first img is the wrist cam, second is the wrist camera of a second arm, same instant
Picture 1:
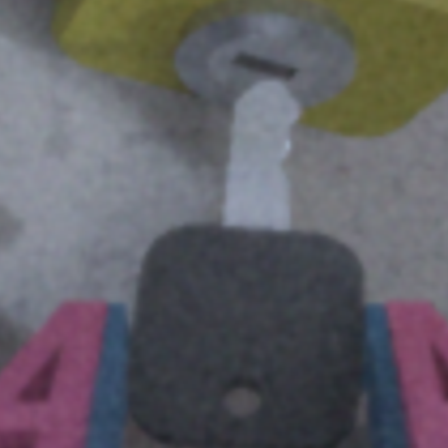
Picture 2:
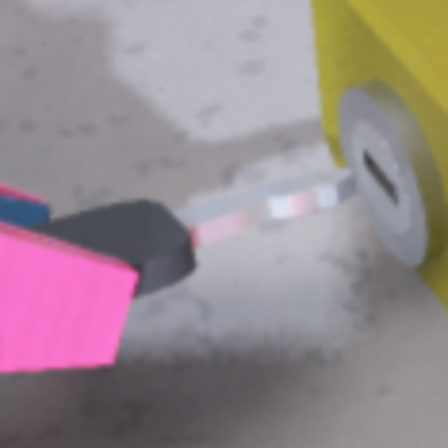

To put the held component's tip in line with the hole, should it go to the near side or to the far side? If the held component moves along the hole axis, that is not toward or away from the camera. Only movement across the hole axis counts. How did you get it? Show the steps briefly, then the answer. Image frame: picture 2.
Picture 2: leading end at [352, 180], hole at [380, 177]
Picture 1: leading end at [270, 87], hole at [265, 66]
Let g be the gap along the axis, d the offset away from picture 2's camera, and s the offset downward in picture 2
s ≈ -0.8 mm
In picture 2 it looks 3.0 mm out along the axis: 0.95 g + 0.31 d = 3.0
In picture 1 it looks 0.6 mm across the axis (right is positive): -0.95 d + 0.32 s = 0.6
Solving: g = 3.5 mm, d = -0.9 mm
Answer: Far side

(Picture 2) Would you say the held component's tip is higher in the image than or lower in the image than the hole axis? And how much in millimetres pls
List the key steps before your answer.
Leading end at [352, 180], hole at [380, 177]
Gap along the axis ≈ 3.4 mm
Pushed straight in, it lands at [380, 169]
Its miss has a component of 7.4 px toward the top of the picture
Scale that way ≈ 9.13 px/mm
Offset = 7.4 / 9.13 = 0.8 mm
Answer: Higher, 0.8 mm

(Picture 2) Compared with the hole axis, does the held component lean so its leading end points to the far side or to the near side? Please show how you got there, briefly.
If it were straight, the held component would be seen about 73° from end-on
It's seen about 75° from end-on
Its back end leans 75 - 73 = 2° to the far side, so its leading end points to the near side
Answer: Near side

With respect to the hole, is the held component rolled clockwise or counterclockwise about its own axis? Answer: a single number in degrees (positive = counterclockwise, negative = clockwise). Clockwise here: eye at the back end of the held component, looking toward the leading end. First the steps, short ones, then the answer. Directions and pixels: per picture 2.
Across its leading end, its midline runs from [350, 170] to [354, 190]
Matched to the hole, that would run from [351, 172] to [352, 188]
So it's rolled about 26° counterclockwise
Answer: 26

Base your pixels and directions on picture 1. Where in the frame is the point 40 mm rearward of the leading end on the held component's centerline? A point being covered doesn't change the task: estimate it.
[239, 424]

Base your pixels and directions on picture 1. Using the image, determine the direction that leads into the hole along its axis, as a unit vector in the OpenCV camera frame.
[0.03, -0.90, 0.44]

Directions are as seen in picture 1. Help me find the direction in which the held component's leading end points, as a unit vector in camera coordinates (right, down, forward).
[0.08, -0.86, 0.49]

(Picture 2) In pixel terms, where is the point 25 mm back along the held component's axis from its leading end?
[121, 248]

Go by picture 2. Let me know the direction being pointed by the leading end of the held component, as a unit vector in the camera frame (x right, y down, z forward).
[0.87, -0.25, 0.43]

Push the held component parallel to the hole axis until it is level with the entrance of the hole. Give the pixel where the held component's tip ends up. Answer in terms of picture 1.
[270, 61]

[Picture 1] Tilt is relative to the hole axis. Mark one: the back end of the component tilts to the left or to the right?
left

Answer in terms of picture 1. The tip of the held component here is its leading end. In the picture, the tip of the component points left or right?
right

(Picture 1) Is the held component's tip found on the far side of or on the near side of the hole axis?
Near side

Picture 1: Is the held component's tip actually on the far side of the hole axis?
No
